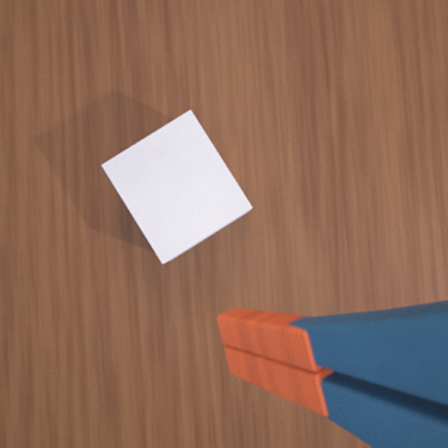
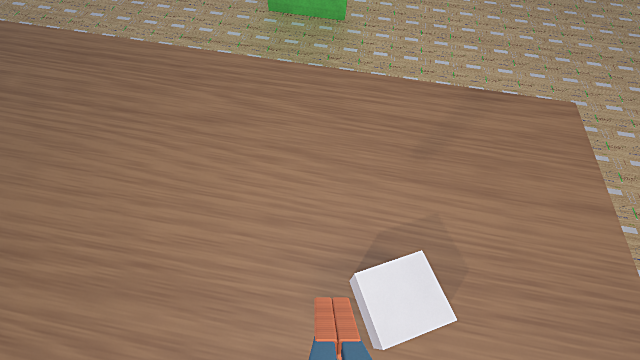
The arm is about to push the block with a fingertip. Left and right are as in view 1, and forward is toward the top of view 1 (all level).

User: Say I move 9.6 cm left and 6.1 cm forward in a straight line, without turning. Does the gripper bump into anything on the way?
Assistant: No.
